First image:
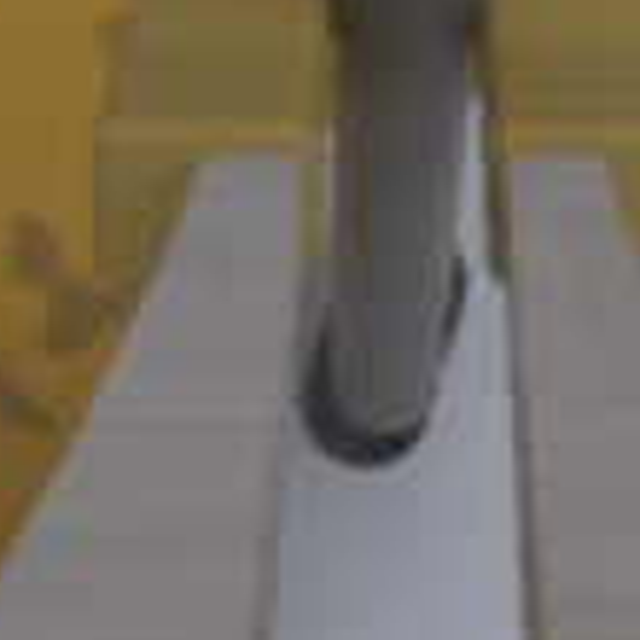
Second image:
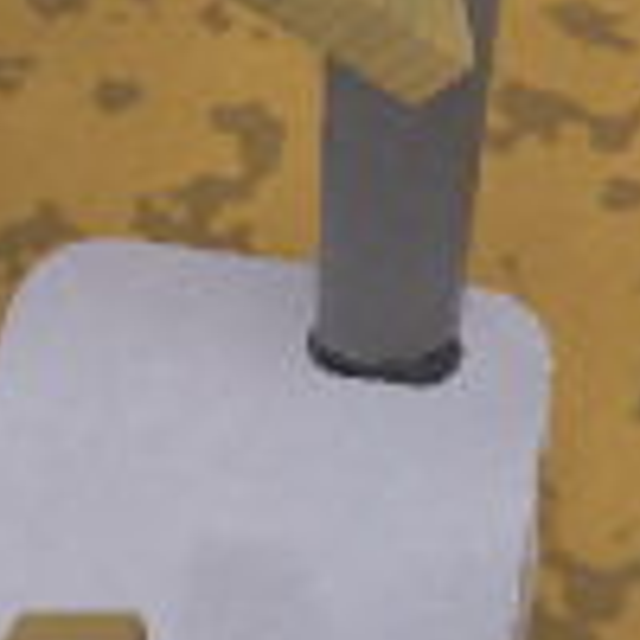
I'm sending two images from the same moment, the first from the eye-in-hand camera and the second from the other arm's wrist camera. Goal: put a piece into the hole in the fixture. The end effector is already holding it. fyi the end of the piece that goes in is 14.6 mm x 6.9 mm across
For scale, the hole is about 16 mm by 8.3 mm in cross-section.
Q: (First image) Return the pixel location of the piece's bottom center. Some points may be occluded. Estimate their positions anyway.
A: (386, 335)
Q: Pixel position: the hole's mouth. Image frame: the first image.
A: (385, 341)
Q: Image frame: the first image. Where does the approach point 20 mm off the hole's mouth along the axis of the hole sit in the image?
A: (385, 249)
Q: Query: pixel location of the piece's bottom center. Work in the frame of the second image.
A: (387, 345)
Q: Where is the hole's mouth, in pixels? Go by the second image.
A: (384, 347)
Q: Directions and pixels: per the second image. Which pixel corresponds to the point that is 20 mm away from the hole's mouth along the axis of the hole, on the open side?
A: (381, 227)
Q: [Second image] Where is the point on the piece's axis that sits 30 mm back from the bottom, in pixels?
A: (401, 160)
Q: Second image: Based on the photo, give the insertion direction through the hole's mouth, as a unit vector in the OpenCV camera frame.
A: [-0.03, 0.62, 0.78]
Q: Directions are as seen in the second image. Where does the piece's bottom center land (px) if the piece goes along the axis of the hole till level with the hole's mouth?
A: (387, 347)
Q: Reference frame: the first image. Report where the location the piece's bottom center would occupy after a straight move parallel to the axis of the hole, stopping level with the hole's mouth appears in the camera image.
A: (386, 337)
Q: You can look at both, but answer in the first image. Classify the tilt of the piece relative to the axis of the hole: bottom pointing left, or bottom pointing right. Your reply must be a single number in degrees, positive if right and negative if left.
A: -1
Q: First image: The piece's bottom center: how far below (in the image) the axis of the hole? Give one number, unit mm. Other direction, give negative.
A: -0.2
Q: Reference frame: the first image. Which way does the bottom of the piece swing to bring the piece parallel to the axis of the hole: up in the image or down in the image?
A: Up
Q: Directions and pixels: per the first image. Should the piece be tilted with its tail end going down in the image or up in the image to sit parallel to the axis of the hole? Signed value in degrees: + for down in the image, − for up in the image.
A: +3
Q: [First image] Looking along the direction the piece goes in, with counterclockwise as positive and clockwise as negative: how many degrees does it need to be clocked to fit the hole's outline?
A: -17°
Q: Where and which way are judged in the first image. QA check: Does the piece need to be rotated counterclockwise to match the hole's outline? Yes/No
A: No
